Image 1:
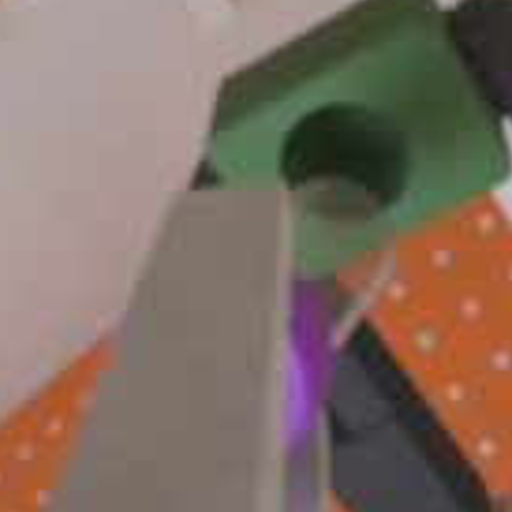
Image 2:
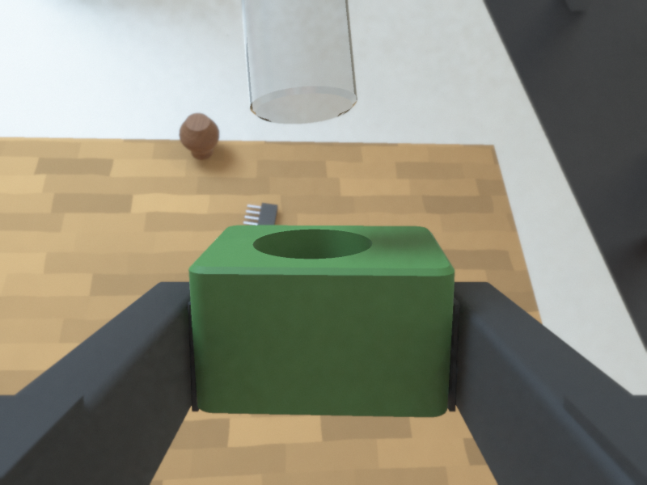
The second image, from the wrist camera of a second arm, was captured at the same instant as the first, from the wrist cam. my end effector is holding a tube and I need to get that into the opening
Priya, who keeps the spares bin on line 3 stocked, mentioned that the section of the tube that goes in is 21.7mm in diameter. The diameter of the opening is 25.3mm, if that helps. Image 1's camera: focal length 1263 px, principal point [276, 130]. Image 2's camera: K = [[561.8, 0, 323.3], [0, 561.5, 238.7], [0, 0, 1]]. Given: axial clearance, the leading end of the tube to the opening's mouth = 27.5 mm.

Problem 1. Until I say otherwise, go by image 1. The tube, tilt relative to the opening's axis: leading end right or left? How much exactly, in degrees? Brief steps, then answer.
Leading end at [335, 238]
20 mm back along its center line: [301, 275]
If it were straight, that would be at [333, 303]
The difference has a component of 32.1 px left
At about 6.5 px/mm, that's 32.1 / 6.5 = 4.9 mm
Its rear end leans asin(4.9 / 20) = 14° that way, so its leading end points right
Final answer: 14° right
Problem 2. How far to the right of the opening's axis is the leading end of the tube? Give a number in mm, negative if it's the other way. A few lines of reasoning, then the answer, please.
Leading end at [335, 238], opening at [345, 164]
Gap along the axis ≈ 27.5 mm
Pushed straight in, it lands at [337, 165]
Its miss has a component of 8.0 px left
Scale that way ≈ 5.32 px/mm
Offset = 8.0 / 5.32 = 1.5 mm
Final answer: -1.5
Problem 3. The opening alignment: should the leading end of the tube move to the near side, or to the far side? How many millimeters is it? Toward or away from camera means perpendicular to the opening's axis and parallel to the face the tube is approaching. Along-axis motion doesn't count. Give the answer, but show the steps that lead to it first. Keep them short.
Image 1: leading end at [335, 238], opening at [345, 164]
Image 2: leading end at [304, 110], opening at [312, 242]
Let g be the gap along the axis, d the offset away from image 1's camera, and s the offset to the right in image 1
s ≈ -1.5 mm
In image 1 it looks 12.6 mm out along the axis: 0.44 g + 0.9 d + 0.01 s = 12.6
In image 2 it looks 26.8 mm out along the axis: 0.97 g - 0.2 d - 0.14 s = 26.8
Solving: g = 27.5 mm, d = 0.6 mm
Final answer: 0.6 mm to the near side
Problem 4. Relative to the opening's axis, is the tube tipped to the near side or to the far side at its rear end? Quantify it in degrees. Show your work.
Leading end at [335, 238]
20 mm back along its center line: [301, 275]
If it were straight, that would be at [333, 303]
The difference has a component of 23.3 px to the near side
At about 5.55 px/mm, that's 23.3 / 5.55 = 4.2 mm
Its rear end leans asin(4.2 / 20) = 12° that way, so its leading end points to the far side
Final answer: 12° to the near side
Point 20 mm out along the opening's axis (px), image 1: [344, 215]
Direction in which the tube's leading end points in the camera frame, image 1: [0.30, -0.20, 0.93]
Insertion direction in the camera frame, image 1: [0.05, -0.42, 0.91]
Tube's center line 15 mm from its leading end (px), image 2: [297, 38]
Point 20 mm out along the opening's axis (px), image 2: [311, 147]
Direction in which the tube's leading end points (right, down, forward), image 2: [0.09, 0.99, -0.08]
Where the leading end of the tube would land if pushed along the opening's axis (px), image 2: [305, 242]
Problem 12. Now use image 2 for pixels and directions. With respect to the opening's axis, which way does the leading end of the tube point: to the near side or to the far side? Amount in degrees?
18° to the near side
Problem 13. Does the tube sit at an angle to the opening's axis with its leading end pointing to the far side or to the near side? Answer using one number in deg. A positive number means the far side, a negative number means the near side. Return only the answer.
-18
